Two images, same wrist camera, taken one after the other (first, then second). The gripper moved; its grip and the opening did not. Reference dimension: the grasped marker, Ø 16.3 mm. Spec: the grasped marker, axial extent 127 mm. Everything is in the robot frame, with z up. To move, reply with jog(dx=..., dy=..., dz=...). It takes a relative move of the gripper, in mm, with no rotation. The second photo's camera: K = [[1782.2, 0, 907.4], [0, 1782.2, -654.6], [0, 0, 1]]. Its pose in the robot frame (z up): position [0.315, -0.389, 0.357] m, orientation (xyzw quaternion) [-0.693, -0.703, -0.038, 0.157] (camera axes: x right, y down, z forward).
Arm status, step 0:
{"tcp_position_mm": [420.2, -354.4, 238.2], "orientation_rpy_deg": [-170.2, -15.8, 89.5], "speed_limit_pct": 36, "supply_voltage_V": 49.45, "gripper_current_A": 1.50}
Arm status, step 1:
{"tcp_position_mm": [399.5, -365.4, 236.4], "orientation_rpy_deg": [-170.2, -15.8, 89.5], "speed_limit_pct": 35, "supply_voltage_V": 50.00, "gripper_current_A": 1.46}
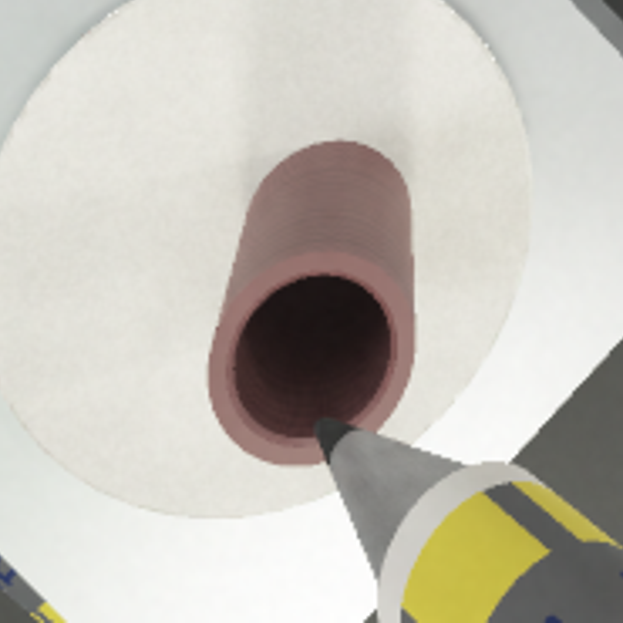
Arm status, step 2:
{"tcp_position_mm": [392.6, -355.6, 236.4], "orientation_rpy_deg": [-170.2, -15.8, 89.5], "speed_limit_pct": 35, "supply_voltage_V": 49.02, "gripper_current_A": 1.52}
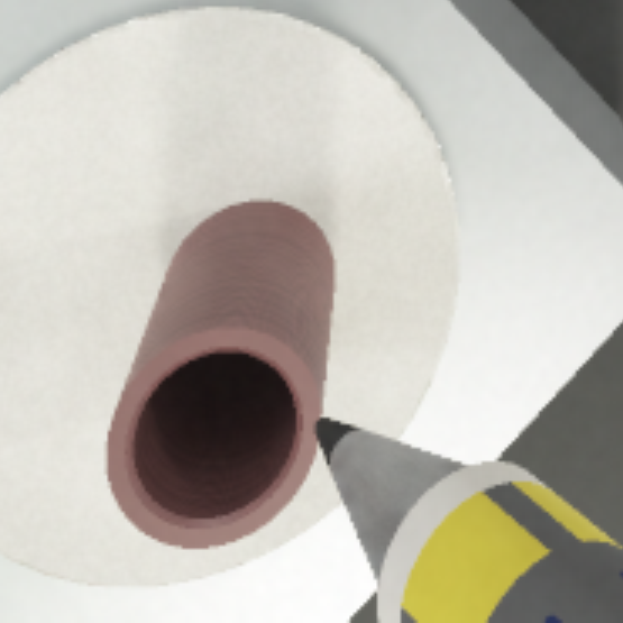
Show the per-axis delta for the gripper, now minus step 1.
[-6.9, 9.8, 0.0]
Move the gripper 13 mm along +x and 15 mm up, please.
jog(dx=13.0, dy=0.0, dz=15.0)
